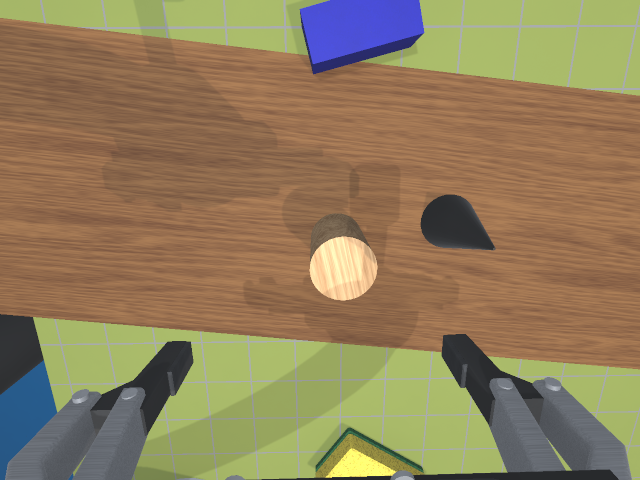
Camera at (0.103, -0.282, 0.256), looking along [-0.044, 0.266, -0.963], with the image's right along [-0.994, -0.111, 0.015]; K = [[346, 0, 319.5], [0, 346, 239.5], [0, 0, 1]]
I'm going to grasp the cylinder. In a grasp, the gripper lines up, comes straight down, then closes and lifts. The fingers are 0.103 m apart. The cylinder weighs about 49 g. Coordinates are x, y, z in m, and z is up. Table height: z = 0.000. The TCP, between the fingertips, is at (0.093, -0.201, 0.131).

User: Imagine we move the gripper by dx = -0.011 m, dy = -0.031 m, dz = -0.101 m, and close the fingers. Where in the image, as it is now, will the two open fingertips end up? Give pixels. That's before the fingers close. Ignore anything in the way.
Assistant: (261, 225) and (414, 222)

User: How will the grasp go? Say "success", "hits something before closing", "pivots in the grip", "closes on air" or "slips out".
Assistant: slips out

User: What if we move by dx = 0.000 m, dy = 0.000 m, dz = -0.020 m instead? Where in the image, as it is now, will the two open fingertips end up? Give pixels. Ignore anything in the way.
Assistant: (206, 327) and (427, 321)

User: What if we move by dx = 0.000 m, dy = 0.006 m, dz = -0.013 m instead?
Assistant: (202, 345) and (429, 339)
